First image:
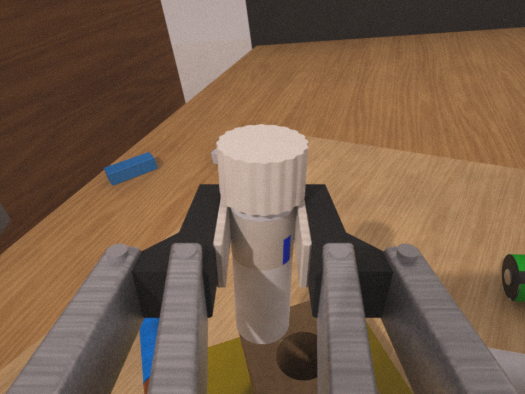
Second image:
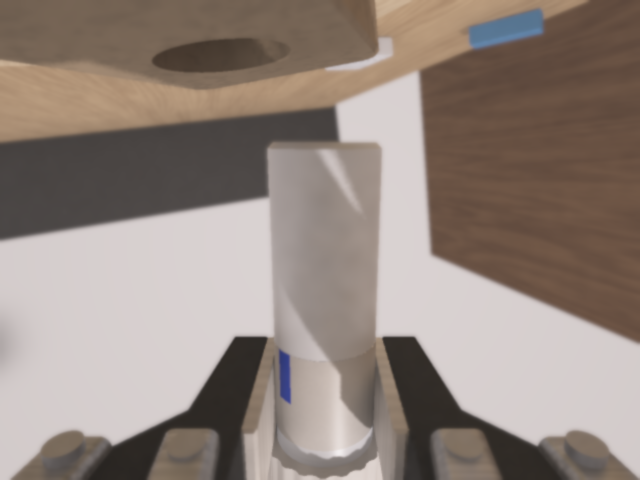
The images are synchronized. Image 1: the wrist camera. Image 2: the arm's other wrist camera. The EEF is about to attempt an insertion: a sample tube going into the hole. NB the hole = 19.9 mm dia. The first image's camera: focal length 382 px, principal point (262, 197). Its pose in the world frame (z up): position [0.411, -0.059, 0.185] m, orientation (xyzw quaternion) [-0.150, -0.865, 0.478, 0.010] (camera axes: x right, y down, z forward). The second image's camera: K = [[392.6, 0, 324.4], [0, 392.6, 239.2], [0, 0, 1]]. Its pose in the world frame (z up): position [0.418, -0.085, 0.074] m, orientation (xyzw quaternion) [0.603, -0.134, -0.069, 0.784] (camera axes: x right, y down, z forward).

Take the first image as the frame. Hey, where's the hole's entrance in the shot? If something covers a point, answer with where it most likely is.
(303, 354)
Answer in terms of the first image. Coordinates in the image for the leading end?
(262, 323)
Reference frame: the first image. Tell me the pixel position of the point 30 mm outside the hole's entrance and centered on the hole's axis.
(296, 298)
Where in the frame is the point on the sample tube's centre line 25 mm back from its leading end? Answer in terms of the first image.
(262, 271)
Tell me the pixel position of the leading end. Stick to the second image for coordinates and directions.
(324, 142)
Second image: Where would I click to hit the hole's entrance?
(223, 57)
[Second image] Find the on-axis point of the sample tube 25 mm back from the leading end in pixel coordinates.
(324, 284)
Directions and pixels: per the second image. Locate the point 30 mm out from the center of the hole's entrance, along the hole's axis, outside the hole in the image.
(257, 252)
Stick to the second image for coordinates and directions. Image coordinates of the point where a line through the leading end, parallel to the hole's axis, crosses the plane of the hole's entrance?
(313, 52)
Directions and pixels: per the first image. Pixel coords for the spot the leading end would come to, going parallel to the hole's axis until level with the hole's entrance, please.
(267, 346)
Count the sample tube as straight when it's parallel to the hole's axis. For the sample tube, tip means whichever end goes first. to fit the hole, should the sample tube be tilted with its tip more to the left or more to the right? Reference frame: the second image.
left
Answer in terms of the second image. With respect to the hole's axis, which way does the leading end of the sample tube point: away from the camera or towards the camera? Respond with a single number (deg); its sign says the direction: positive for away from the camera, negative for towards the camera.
-1
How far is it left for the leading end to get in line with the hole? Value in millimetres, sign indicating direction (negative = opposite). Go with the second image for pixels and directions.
13.6
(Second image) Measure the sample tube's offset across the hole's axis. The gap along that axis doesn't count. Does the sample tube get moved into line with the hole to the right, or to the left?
left
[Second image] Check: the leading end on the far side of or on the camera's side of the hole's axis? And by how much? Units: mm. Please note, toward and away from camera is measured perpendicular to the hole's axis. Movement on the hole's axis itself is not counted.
3.1 mm to the far side
